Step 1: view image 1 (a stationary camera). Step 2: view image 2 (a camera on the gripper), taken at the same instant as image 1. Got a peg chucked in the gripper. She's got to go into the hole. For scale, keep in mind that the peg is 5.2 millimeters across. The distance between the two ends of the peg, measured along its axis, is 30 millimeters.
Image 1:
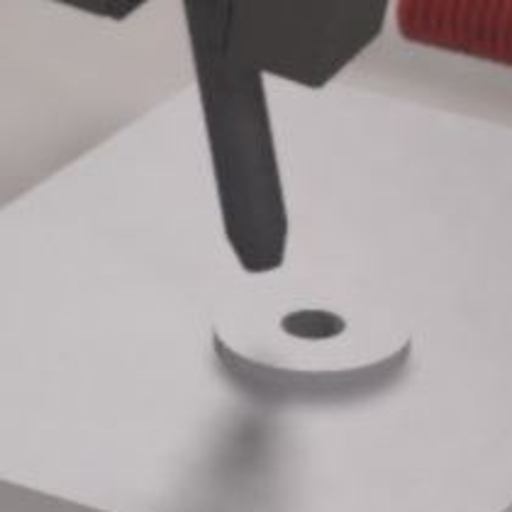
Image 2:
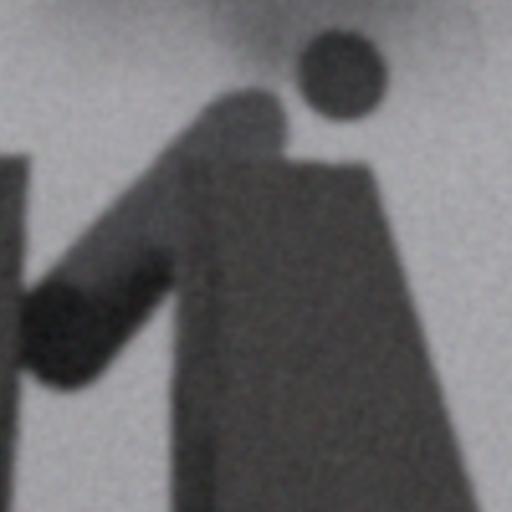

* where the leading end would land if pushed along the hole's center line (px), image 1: (261, 318)
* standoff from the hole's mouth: 5 mm
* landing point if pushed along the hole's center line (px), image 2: (268, 86)
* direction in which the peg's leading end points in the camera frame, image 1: [0.14, 0.94, 0.32]
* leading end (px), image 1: (263, 264)
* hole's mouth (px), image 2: (342, 76)
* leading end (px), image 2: (260, 117)
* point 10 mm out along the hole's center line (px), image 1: (317, 214)
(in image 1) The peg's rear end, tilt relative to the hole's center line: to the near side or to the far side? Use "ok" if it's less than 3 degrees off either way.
far side
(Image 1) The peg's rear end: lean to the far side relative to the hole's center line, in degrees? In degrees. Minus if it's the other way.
+4.9
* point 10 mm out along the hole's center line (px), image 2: (328, 141)
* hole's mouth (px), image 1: (313, 324)
